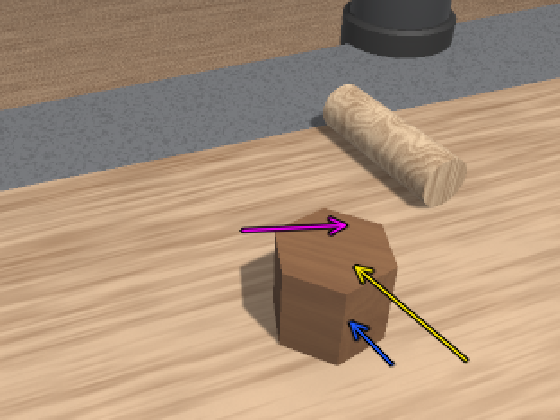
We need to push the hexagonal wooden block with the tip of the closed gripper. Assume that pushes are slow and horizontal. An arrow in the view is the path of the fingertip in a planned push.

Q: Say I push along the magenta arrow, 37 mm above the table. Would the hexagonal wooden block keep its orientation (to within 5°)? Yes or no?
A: No
